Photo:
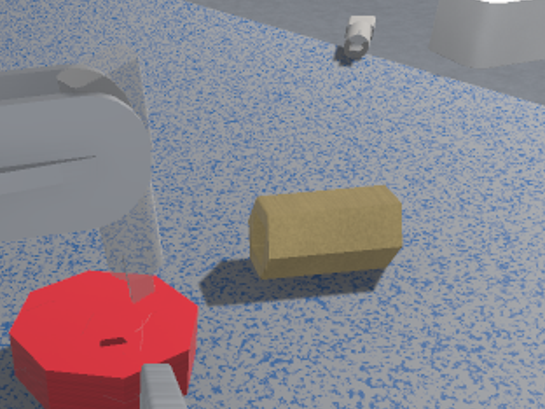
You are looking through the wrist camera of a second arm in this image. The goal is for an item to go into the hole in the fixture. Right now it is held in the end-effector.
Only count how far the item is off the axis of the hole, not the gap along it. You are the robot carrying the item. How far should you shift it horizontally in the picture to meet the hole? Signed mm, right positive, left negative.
-6 mm
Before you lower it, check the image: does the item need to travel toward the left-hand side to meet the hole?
Yes
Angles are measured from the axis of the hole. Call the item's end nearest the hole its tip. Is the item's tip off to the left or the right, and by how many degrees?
The right, 8°
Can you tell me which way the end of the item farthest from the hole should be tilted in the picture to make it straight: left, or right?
Right
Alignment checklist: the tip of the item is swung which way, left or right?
right
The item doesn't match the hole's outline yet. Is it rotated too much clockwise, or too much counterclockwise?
It's rotated too much counterclockwise.
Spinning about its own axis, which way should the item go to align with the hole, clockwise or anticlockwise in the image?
It should go clockwise.
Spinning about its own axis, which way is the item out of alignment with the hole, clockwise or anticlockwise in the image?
It's out anticlockwise.
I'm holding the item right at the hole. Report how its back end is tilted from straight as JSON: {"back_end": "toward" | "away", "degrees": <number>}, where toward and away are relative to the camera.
{"back_end": "toward", "degrees": 10}
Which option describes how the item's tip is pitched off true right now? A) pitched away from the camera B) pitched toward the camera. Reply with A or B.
A
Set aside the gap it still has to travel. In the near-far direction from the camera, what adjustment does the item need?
Move it farther from the camera.
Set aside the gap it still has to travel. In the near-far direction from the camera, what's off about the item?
It's too near the camera.
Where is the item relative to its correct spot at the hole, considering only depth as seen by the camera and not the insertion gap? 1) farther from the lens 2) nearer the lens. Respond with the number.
2
